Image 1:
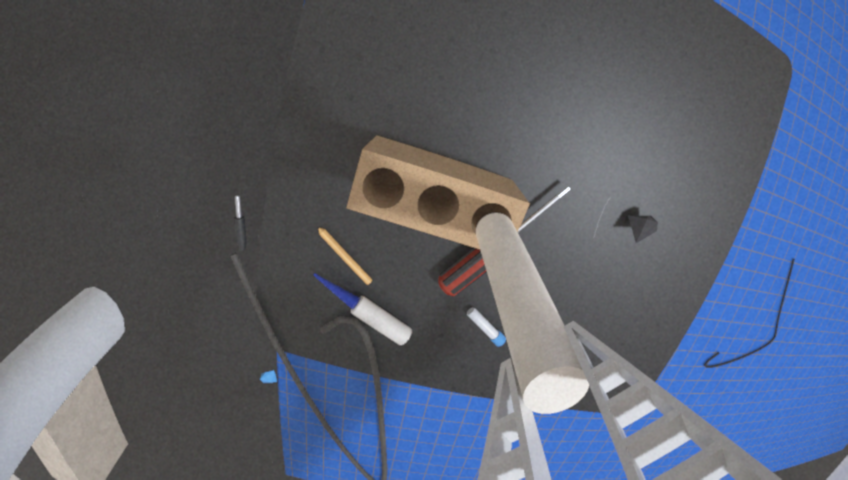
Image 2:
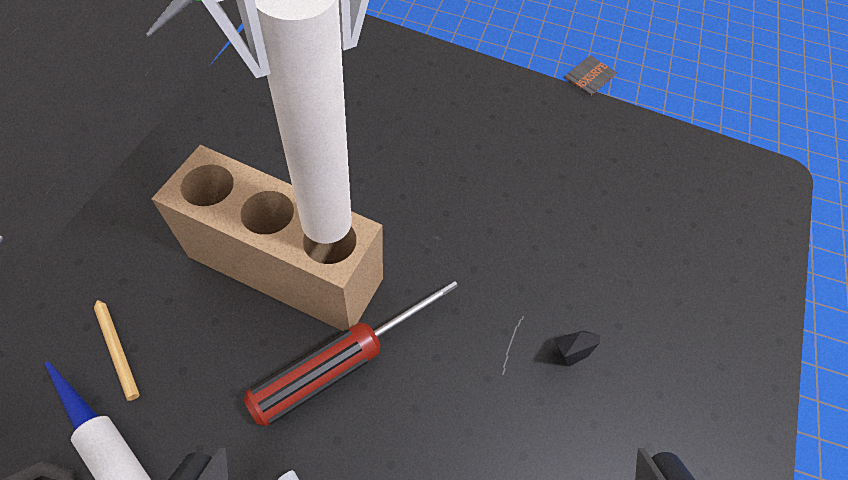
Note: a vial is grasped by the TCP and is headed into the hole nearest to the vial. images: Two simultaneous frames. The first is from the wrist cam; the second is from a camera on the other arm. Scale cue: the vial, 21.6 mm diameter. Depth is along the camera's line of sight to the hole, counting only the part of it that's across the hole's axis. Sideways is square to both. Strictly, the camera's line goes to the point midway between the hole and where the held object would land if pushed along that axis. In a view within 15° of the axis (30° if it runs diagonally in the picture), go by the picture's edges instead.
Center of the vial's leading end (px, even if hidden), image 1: (494, 230)
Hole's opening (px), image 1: (491, 222)
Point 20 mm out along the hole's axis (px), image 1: (496, 235)
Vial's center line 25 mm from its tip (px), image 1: (502, 250)
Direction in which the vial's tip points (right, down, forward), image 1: [-0.04, -0.43, 0.90]
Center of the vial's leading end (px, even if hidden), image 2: (326, 222)
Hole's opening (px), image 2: (329, 240)
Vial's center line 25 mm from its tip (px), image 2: (322, 192)
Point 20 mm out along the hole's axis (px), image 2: (325, 217)
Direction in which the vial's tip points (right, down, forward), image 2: [-0.10, 0.45, 0.89]
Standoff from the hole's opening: 15 mm
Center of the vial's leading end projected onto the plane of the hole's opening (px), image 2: (329, 239)
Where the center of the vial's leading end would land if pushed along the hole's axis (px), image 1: (491, 221)

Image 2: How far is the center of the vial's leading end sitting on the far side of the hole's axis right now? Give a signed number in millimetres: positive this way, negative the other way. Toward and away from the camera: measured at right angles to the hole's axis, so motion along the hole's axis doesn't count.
1

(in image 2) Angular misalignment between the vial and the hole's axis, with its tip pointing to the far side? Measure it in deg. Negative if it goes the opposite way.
4

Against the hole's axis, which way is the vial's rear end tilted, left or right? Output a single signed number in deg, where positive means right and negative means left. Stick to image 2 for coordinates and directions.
1

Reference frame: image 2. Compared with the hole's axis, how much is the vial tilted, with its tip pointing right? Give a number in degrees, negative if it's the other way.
-1
